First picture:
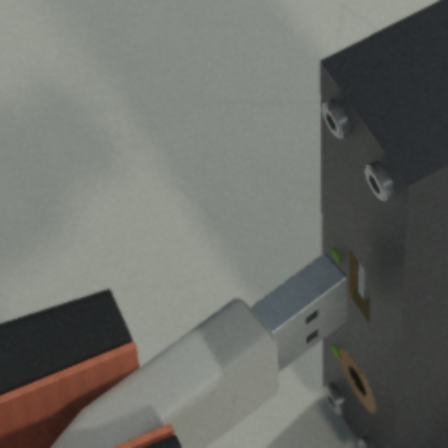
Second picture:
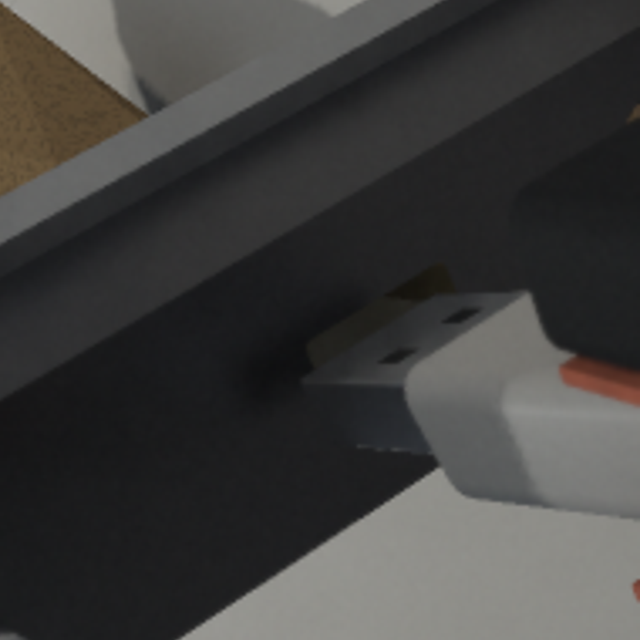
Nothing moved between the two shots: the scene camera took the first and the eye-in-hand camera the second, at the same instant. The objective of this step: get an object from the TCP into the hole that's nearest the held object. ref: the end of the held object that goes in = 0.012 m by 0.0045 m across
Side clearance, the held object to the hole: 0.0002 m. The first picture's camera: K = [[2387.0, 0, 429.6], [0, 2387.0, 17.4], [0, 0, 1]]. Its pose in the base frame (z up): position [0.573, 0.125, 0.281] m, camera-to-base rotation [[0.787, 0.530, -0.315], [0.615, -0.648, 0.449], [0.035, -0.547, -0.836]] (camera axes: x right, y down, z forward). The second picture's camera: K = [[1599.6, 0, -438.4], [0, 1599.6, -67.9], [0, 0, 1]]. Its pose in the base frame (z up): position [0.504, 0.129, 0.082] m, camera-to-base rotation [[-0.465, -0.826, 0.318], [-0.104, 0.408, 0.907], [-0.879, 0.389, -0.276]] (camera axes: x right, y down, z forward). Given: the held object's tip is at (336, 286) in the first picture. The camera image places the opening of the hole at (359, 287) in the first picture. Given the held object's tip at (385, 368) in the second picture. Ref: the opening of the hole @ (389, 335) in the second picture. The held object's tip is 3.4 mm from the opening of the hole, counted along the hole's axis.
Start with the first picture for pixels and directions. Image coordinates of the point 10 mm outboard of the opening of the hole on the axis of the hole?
(289, 325)
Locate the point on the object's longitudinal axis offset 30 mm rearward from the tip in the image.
(138, 434)
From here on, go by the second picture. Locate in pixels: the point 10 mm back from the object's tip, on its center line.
(504, 371)
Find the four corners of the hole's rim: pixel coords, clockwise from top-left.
(303, 344), (442, 259), (471, 326), (333, 413)
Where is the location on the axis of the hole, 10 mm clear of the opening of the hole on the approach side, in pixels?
(514, 357)
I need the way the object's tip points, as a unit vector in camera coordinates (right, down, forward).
[-0.20, 0.24, 0.95]
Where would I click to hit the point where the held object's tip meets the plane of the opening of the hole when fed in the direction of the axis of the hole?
(345, 360)
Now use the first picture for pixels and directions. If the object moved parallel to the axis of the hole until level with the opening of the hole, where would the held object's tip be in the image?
(360, 273)
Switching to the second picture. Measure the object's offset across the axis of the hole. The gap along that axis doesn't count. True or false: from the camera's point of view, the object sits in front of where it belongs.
True
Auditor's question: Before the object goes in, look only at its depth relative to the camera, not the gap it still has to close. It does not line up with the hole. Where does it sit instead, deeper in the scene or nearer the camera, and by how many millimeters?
Nearer the camera, 3.1 mm
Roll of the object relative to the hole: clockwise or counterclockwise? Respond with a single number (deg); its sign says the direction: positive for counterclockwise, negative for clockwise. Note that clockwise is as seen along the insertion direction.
0
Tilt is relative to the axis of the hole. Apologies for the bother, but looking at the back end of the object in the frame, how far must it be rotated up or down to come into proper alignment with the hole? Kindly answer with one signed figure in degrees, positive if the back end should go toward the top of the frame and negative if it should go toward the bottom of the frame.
-7°
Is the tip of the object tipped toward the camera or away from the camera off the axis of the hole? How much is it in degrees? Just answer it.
away, 5°
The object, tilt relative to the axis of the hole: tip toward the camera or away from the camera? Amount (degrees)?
away, 5°
